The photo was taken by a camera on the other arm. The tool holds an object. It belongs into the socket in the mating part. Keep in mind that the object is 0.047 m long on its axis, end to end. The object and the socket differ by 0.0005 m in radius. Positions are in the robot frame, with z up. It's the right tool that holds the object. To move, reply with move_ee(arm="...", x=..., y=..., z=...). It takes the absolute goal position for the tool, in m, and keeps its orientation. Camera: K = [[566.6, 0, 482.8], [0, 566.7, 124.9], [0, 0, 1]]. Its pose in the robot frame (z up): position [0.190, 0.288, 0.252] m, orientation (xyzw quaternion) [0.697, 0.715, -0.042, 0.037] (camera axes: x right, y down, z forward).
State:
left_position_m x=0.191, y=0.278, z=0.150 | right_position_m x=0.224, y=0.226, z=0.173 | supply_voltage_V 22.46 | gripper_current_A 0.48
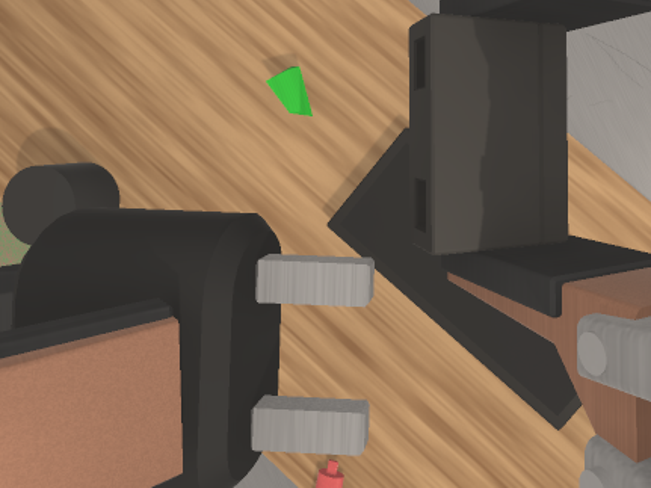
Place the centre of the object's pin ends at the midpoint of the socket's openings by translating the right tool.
move_ee(arm="right", x=0.191, y=0.232, z=0.170)
